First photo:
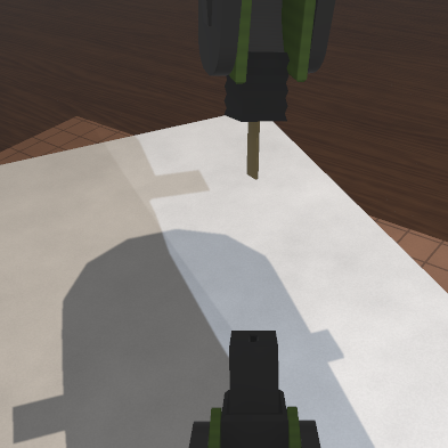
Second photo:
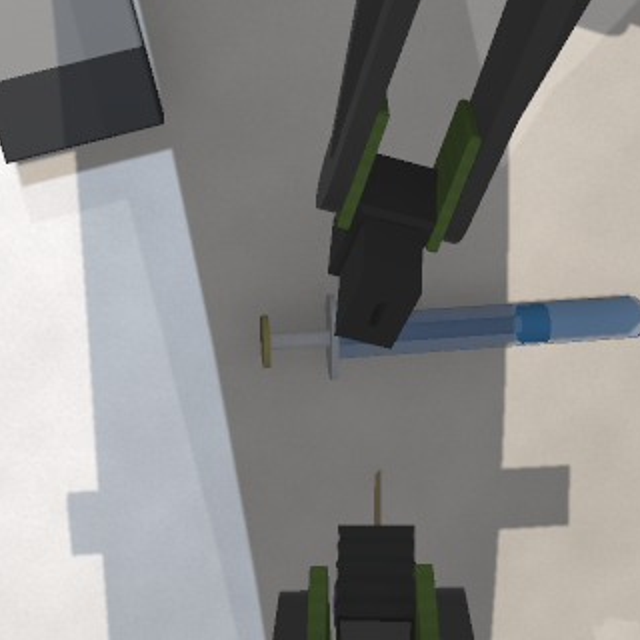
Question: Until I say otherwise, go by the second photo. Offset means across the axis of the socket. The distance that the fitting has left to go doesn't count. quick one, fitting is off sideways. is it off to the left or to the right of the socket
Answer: to the right

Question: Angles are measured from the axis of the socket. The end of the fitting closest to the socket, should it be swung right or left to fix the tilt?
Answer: It should be swung right.

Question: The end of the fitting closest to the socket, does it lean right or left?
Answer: It leans left.

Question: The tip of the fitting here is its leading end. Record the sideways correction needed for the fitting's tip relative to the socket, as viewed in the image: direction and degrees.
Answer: Right, 2°

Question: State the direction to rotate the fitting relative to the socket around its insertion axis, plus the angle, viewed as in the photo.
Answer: clockwise, 19°

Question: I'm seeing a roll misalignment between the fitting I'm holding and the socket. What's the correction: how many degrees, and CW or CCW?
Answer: 19° CW

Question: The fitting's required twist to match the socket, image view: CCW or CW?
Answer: CW

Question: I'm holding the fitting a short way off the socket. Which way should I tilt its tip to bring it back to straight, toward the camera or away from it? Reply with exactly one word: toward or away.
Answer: toward

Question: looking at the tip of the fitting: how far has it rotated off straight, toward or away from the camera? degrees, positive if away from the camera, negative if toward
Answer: +13°

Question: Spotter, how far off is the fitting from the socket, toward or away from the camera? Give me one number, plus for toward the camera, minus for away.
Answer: +5 mm
